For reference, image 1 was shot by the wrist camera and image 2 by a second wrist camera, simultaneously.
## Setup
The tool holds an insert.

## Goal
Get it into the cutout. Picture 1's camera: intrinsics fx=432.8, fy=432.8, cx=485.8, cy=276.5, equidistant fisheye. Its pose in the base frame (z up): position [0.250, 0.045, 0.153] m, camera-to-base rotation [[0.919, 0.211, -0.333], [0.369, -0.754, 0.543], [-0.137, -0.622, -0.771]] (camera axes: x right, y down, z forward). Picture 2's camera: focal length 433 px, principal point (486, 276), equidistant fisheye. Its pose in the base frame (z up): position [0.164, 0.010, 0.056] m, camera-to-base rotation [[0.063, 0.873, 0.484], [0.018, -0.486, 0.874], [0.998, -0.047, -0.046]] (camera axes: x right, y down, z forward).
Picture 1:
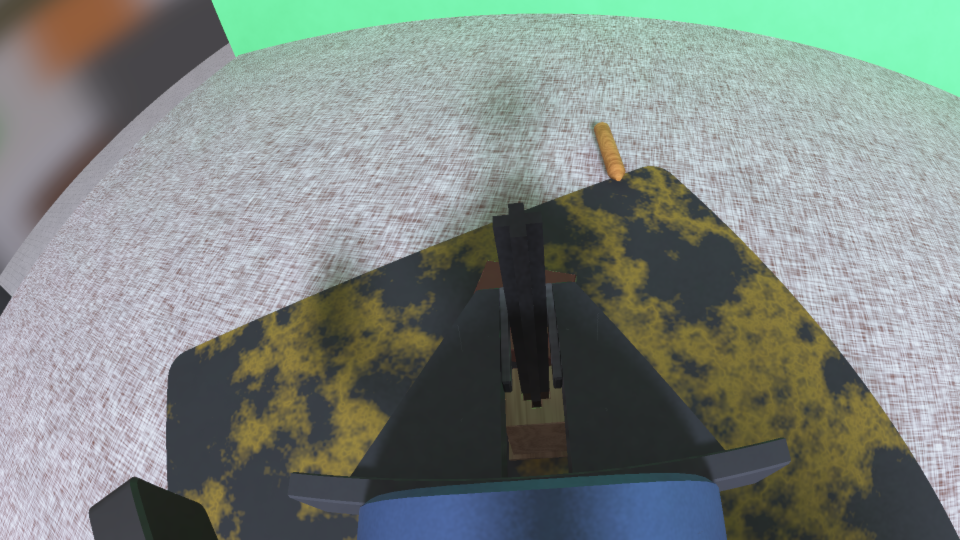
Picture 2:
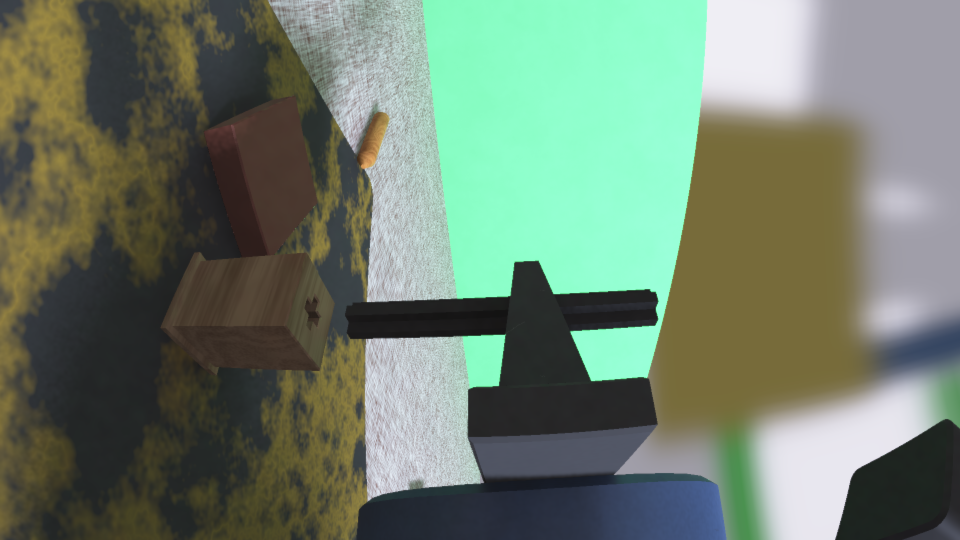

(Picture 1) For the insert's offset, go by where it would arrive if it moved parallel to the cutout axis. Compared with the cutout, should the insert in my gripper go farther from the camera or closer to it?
It should go farther from the camera.

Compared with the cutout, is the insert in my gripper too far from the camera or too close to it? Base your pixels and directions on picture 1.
It's too close to the camera.

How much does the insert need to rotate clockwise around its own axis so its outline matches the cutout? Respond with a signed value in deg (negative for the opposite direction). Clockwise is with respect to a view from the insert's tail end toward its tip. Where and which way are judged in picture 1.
0

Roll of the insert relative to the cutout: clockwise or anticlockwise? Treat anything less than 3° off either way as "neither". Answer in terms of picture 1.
neither

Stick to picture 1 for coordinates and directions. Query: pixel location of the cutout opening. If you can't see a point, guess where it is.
(536, 394)

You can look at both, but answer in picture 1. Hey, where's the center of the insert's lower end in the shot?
(535, 388)

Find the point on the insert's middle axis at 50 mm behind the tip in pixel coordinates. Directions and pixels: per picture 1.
(526, 306)

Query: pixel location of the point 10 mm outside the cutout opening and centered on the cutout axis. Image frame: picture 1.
(534, 383)

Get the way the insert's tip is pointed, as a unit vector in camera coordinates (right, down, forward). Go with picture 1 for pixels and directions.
[0.14, 0.62, 0.77]

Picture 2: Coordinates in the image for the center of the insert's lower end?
(351, 320)

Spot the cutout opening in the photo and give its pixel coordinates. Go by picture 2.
(313, 313)

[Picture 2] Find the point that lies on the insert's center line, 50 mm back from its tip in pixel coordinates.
(541, 313)

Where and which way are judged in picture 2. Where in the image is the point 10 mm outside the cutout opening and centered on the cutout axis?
(345, 312)

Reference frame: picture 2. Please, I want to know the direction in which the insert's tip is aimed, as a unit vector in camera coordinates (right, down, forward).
[-1.00, 0.05, 0.05]

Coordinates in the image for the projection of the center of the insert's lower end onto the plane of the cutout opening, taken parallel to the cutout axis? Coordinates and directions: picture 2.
(311, 321)

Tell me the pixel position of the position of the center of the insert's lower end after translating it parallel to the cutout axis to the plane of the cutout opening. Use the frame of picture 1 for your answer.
(536, 401)

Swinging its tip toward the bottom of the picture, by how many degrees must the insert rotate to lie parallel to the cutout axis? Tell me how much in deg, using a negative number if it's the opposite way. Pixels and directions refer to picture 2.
0
